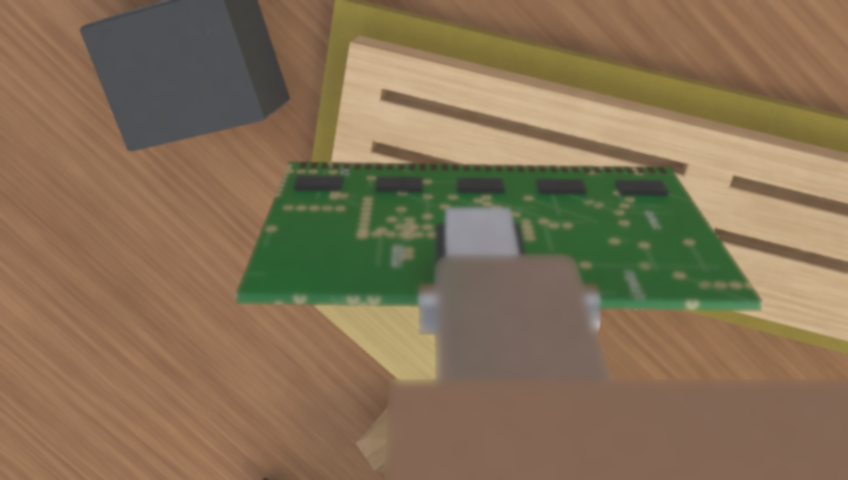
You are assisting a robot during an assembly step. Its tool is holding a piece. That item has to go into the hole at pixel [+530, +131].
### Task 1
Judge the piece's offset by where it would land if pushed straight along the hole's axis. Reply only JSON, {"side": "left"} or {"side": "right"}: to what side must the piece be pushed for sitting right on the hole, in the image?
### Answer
{"side": "right"}
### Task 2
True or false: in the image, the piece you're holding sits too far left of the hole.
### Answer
True
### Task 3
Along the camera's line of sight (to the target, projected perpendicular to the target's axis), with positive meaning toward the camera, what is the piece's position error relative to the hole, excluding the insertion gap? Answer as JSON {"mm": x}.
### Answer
{"mm": 3}
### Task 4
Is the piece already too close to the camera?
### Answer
Yes
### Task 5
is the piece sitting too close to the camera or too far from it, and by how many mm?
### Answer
too close to the camera, 3 mm
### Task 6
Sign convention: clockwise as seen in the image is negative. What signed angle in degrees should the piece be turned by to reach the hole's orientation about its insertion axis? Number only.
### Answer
-10.1
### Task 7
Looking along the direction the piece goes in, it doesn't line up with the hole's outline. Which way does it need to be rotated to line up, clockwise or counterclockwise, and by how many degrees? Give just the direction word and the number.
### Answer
clockwise 10.1
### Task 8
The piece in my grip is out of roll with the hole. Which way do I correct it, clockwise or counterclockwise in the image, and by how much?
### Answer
Clockwise, by 10.1°.
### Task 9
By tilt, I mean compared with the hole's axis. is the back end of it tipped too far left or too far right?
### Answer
right
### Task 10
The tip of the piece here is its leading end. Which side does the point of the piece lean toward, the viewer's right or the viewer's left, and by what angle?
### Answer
The viewer's left, 11.3°
